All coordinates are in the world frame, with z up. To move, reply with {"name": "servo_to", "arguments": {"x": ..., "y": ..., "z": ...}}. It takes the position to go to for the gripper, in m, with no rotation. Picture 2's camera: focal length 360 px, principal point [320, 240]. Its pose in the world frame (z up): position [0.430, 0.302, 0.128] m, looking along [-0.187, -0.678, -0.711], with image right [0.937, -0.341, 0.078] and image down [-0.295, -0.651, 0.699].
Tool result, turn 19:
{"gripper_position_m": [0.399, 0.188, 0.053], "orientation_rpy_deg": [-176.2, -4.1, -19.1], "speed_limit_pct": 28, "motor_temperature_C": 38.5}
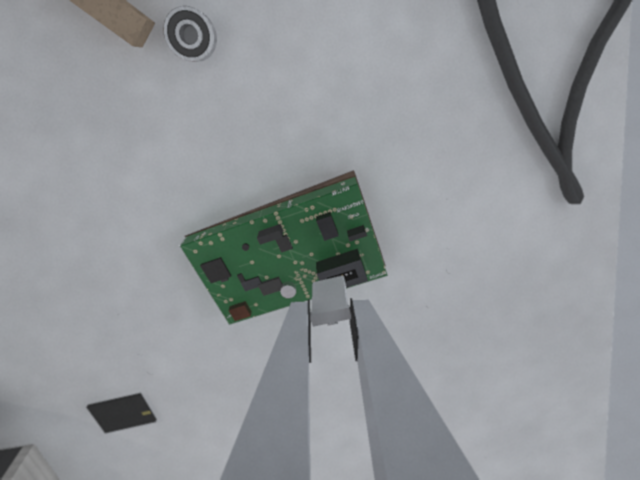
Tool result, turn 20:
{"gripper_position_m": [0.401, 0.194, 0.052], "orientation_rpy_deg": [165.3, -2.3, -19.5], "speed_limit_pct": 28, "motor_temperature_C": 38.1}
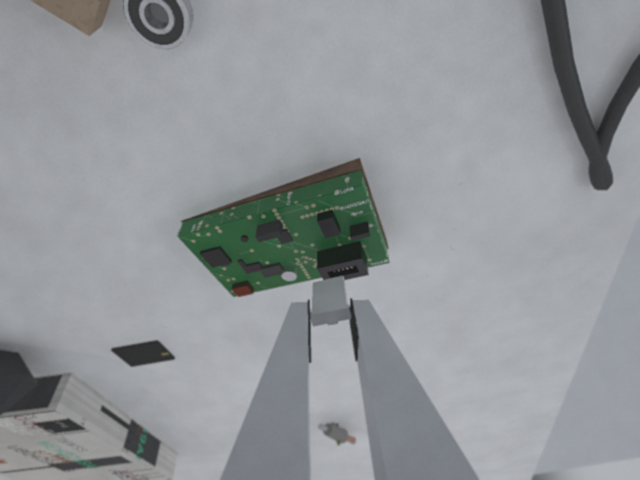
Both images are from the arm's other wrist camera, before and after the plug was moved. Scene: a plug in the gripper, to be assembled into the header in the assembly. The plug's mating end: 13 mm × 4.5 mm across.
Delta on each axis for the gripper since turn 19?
[0.002, 0.006, -0.001]

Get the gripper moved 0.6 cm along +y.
{"name": "servo_to", "arguments": {"x": 0.401, "y": 0.200, "z": 0.052}}
